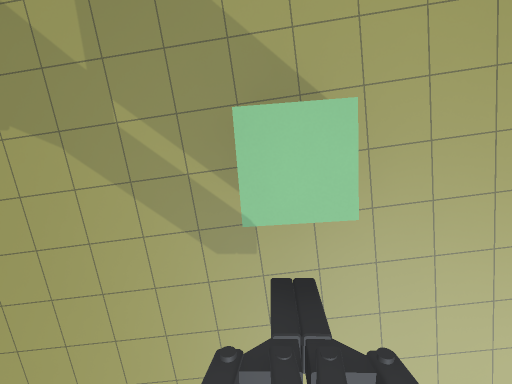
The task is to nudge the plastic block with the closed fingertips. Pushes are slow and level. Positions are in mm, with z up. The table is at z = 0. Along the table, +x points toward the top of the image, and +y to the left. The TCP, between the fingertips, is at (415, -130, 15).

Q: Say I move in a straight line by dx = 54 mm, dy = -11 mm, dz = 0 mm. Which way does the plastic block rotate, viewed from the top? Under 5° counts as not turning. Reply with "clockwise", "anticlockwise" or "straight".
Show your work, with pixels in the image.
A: The push goes from (292, 293) to (324, 162).
In the image, it goes mostly up.
The center of mass is at (292, 158).
The push's line passes right of the center of mass.
Pushing up, right of the center of mass, turns it counterclockwise.
Answer: anticlockwise

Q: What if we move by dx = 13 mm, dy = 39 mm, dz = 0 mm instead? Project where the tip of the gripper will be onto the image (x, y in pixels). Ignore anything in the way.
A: (197, 263)
